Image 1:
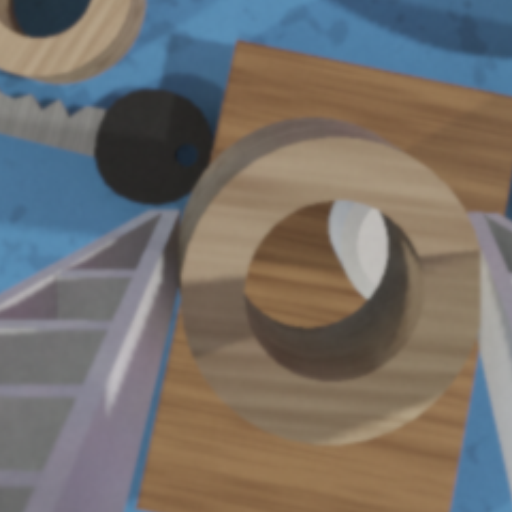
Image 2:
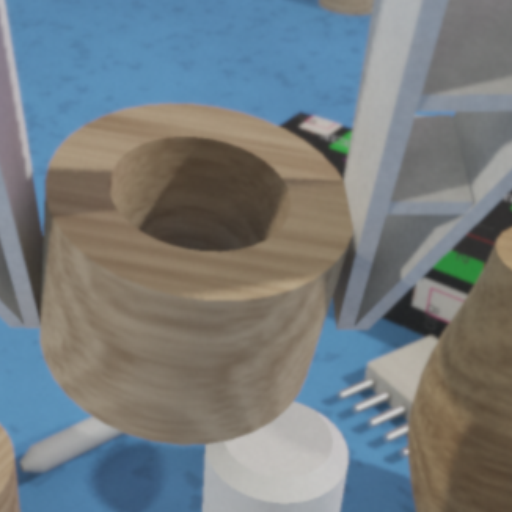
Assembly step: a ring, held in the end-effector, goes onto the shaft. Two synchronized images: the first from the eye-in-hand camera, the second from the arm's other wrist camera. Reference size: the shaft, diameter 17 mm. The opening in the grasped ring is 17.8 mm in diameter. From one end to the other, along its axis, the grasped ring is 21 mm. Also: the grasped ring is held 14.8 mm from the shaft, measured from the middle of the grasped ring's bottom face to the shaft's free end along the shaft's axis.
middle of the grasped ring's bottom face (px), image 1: (310, 249)
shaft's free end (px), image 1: (408, 245)
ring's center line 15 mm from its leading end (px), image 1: (327, 278)
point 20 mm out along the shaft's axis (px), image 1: (425, 256)
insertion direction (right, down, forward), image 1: [-0.04, 0.13, 0.99]
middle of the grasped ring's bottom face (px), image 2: (174, 335)
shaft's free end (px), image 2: (277, 436)
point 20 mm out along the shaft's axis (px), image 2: (291, 302)
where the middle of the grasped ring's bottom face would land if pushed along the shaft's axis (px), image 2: (172, 430)
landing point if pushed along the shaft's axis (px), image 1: (309, 241)
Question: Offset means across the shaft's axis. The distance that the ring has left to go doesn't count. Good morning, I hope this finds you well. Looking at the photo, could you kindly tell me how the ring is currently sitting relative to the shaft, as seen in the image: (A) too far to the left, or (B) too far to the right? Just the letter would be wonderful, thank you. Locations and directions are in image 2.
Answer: A
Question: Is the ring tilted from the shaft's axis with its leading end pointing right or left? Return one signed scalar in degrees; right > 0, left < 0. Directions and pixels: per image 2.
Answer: -7
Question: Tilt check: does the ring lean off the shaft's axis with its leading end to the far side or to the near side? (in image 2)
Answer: far side
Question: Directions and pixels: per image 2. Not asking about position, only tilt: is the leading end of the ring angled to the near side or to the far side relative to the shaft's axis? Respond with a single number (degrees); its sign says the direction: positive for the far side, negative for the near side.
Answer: 7
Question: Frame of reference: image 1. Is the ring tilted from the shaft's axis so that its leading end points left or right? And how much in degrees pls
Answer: 6 deg left
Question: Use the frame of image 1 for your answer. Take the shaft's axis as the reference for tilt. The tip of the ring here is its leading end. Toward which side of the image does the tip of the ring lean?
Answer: Left
